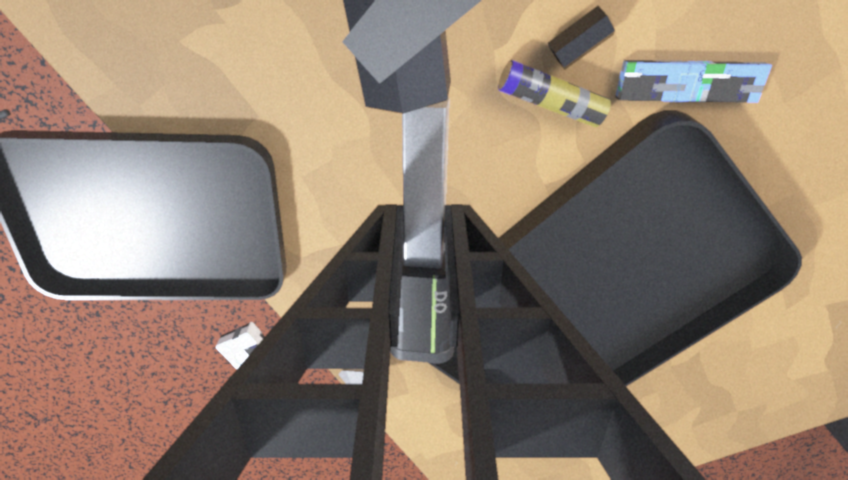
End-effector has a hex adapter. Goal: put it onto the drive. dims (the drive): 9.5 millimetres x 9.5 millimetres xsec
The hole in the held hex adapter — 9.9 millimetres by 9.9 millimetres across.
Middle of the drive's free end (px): (426,101)
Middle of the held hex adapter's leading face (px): (409,95)
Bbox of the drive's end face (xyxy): [401, 94, 449, 108]
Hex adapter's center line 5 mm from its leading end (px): (405,71)
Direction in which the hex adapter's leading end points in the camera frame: [0.13, 0.79, 0.59]
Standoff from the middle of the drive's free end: 2.5 mm

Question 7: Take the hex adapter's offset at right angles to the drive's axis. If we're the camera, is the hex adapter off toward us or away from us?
toward us

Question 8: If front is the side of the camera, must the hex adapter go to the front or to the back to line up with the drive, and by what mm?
To the back, 4.6 mm.

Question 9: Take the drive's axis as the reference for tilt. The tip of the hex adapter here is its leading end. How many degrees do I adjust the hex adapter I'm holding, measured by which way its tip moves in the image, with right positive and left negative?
-8°

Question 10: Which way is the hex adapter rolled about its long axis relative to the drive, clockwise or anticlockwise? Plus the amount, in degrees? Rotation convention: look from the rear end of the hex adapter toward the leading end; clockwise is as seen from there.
0°

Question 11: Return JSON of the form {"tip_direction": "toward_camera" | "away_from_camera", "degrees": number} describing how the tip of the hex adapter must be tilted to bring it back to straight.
{"tip_direction": "toward_camera", "degrees": 7}

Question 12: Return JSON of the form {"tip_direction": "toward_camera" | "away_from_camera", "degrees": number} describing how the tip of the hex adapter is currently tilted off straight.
{"tip_direction": "away_from_camera", "degrees": 7}
